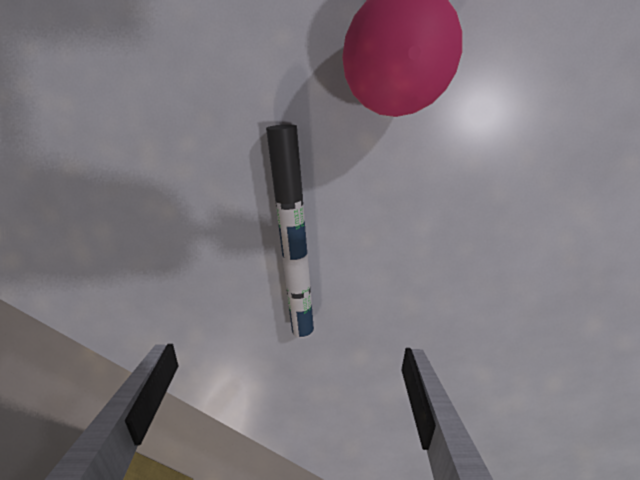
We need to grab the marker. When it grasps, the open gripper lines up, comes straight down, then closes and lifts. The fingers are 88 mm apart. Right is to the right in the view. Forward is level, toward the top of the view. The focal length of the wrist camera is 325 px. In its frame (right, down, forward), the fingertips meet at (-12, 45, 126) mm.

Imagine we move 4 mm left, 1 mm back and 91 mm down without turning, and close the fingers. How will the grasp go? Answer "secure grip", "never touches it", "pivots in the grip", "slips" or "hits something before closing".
secure grip

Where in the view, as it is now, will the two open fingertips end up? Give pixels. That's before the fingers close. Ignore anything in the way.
(226, 244) and (364, 247)

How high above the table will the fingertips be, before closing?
4 mm
